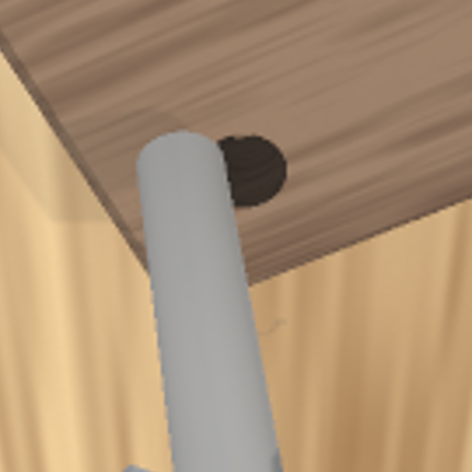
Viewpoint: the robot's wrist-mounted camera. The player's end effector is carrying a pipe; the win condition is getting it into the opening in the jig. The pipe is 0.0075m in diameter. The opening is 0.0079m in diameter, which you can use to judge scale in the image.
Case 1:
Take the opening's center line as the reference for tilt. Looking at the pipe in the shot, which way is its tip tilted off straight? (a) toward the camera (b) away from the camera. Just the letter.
a
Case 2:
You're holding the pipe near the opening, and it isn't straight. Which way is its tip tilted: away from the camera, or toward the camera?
toward
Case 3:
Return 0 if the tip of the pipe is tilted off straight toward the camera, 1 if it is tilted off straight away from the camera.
0
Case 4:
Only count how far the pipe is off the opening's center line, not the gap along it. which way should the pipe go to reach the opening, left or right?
right
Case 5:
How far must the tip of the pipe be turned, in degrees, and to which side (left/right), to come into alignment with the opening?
5.1 degrees, right
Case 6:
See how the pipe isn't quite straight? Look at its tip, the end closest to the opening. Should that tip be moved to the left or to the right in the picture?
Right
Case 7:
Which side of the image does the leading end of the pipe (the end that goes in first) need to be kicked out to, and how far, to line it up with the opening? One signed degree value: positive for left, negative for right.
-5.1°
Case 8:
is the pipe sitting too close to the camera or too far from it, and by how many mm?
too close to the camera, 3 mm
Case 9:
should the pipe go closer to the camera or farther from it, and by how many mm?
farther from the camera, 3 mm
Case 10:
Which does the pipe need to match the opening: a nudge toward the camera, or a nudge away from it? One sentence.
It needs a nudge away from the camera.
